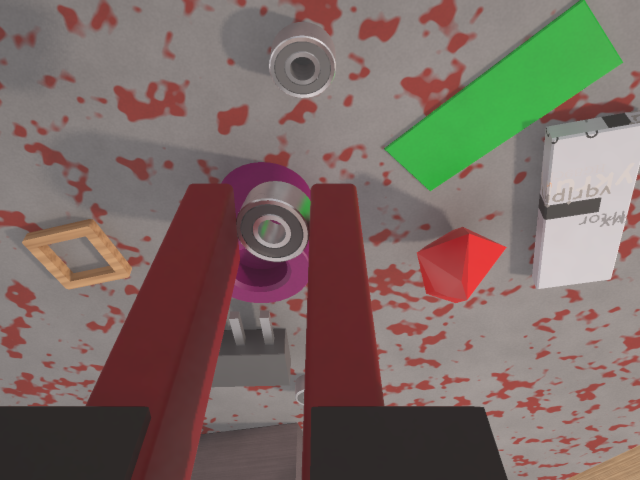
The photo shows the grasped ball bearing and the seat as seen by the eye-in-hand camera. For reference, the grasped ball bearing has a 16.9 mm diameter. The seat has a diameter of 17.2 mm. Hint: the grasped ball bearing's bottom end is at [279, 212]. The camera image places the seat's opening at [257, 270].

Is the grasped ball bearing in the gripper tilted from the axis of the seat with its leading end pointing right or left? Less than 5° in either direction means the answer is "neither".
right
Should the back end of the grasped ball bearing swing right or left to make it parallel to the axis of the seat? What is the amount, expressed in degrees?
right, 9°
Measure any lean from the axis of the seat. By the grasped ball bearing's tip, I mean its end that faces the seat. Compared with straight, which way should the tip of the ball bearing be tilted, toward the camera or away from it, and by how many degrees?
Toward the camera, 10°
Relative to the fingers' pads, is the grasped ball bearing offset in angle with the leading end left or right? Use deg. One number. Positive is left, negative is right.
-8
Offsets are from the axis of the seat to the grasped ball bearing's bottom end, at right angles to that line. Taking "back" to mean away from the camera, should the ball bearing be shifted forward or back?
back
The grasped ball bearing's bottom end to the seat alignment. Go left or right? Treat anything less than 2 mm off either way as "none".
left
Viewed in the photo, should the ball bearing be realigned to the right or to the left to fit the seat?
Left
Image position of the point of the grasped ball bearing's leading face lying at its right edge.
[314, 219]
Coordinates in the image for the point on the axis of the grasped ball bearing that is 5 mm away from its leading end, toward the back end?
[274, 224]
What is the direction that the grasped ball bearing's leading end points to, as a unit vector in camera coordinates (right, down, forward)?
[0.14, -0.56, 0.82]
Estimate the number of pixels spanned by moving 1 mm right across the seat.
3.5
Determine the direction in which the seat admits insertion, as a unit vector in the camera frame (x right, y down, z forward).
[0.00, -0.71, 0.71]
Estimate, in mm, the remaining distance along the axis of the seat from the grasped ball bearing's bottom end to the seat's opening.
9 mm
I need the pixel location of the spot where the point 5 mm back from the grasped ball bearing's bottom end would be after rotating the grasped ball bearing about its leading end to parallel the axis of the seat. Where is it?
[277, 227]
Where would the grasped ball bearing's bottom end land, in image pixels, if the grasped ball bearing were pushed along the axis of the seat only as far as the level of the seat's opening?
[281, 188]
